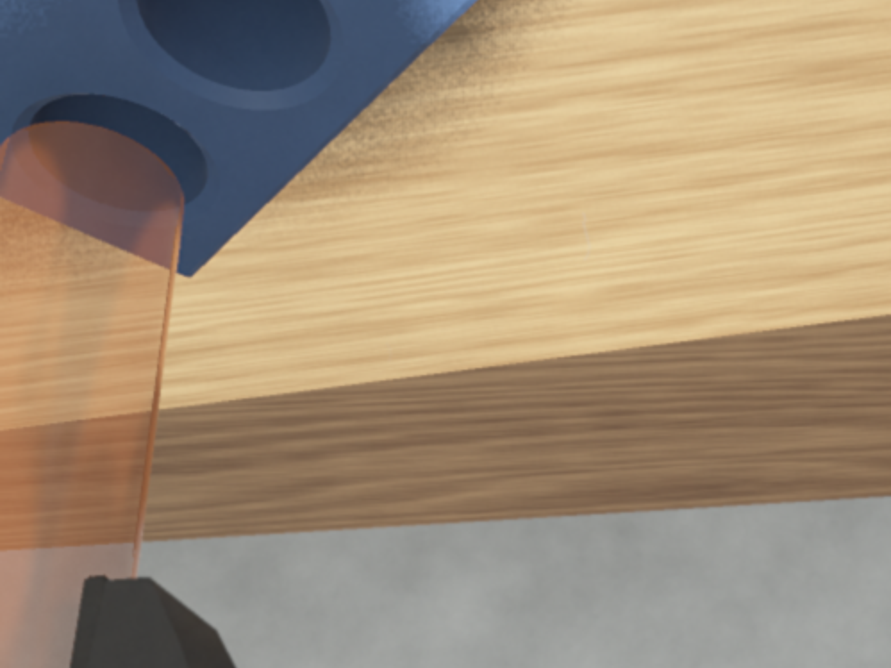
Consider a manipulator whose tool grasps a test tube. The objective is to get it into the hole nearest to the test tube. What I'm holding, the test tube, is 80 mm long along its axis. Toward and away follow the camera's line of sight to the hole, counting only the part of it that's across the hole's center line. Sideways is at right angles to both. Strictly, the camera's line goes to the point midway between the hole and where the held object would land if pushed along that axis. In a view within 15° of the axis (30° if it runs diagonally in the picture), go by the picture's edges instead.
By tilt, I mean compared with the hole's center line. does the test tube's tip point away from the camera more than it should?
yes
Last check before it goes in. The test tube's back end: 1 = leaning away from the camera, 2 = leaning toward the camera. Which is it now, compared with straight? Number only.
2
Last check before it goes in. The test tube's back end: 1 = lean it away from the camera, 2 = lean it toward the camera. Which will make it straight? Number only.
1
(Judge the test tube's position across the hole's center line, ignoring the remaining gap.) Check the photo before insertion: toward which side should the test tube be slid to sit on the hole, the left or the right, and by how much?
The right, 2.3 mm
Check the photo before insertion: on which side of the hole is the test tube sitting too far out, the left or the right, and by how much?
The left, 2.3 mm
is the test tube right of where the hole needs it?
no
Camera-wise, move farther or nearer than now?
Farther
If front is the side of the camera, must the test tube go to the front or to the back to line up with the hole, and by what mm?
To the back, 4.1 mm.
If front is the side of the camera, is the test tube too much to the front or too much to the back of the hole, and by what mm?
Too much to the front, 4.1 mm.
